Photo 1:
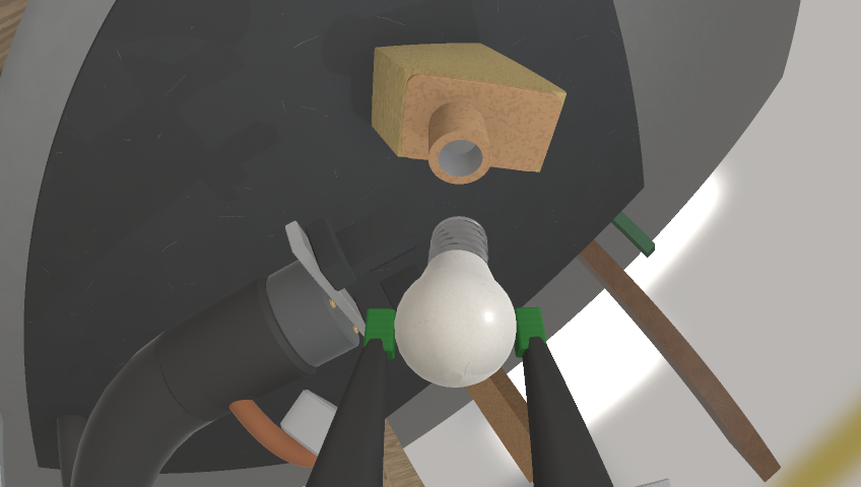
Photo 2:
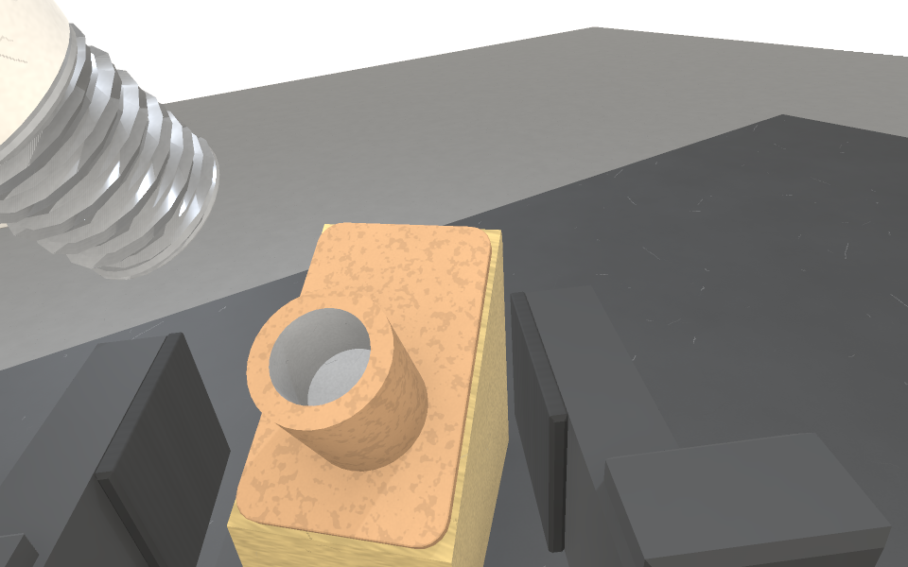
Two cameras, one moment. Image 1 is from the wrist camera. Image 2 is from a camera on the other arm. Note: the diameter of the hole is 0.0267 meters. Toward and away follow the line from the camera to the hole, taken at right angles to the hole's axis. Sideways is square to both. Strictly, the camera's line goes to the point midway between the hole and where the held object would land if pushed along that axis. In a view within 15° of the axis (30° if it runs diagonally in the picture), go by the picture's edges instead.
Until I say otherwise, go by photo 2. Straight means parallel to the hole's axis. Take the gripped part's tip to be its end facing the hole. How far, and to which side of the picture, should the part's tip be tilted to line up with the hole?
11° to the left

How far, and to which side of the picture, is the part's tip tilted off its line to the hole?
11° to the right

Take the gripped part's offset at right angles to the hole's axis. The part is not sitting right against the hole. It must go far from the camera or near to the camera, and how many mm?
Far from the camera, by 3.0 mm.

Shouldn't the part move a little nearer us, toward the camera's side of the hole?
No

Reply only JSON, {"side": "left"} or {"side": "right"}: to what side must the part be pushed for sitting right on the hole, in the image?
{"side": "right"}

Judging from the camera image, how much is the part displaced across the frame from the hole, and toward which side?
3.6 mm toward the left
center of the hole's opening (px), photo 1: (460, 158)
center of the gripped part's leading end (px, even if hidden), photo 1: (459, 238)
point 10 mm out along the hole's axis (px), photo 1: (461, 168)
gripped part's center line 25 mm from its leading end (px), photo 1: (457, 273)
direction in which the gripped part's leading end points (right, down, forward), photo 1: [0.08, -0.59, 0.80]
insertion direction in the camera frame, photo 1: [0.00, -0.73, 0.69]
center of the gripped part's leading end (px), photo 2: (154, 207)
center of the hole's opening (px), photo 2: (319, 354)
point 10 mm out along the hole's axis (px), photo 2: (304, 338)
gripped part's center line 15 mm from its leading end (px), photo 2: (66, 148)
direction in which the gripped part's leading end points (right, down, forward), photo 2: [0.35, 0.41, 0.84]
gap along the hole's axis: 66.6 mm
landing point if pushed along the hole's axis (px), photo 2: (315, 372)
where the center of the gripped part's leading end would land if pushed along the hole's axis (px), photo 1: (452, 158)
